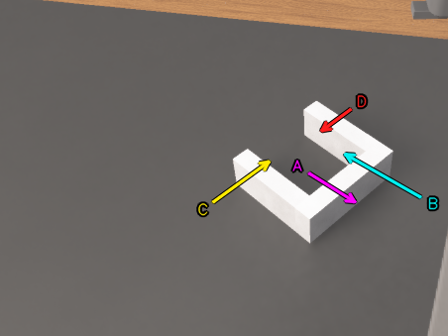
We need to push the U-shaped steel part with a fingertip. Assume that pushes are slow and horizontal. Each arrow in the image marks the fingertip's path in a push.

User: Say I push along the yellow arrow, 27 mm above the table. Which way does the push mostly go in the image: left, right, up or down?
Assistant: right

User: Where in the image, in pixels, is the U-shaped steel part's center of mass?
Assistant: (321, 173)

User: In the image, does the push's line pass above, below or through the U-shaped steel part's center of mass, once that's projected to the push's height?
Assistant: Above it

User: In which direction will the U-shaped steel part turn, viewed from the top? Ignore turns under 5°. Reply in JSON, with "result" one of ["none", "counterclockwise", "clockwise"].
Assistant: {"result": "clockwise"}
